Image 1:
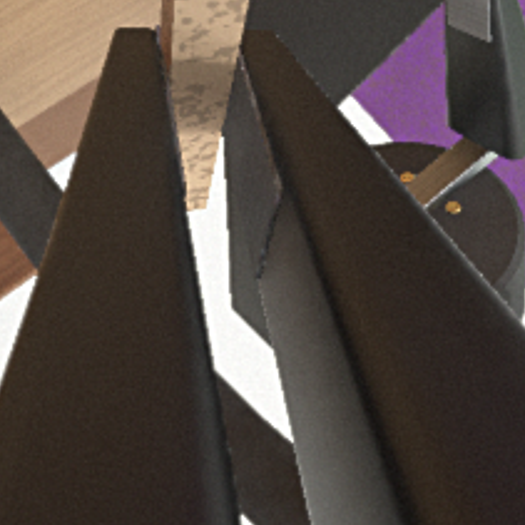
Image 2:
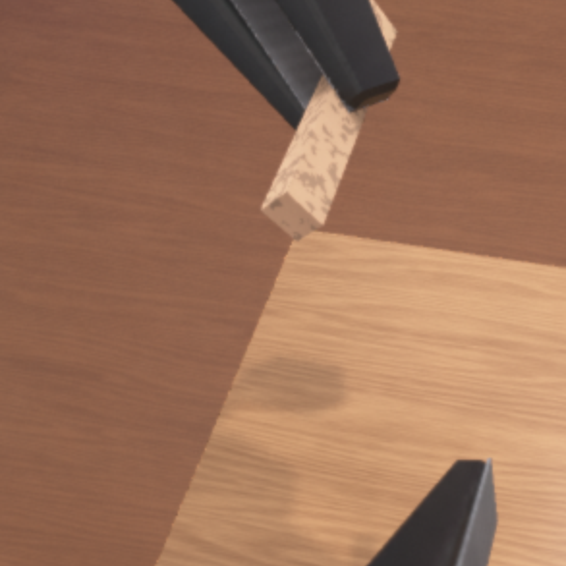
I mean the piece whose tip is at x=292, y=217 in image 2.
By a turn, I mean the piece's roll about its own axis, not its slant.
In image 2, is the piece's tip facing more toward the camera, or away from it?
Toward
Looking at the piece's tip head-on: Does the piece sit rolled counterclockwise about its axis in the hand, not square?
No
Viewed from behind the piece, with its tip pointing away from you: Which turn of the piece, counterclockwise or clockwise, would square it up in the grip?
Clockwise
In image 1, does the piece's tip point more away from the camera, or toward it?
Away
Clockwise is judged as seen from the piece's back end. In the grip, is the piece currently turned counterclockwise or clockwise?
Counterclockwise
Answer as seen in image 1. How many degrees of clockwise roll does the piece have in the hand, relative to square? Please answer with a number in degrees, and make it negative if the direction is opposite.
-6
